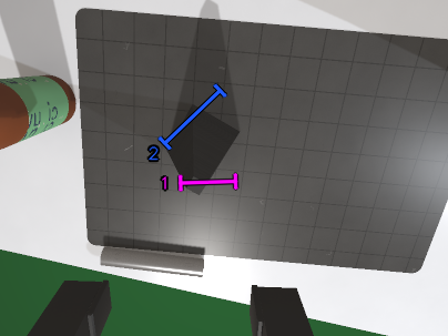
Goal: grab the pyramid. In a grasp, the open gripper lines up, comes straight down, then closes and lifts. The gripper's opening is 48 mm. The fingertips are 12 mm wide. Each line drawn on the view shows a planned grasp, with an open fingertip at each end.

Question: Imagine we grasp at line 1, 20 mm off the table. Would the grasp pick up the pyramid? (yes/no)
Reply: no
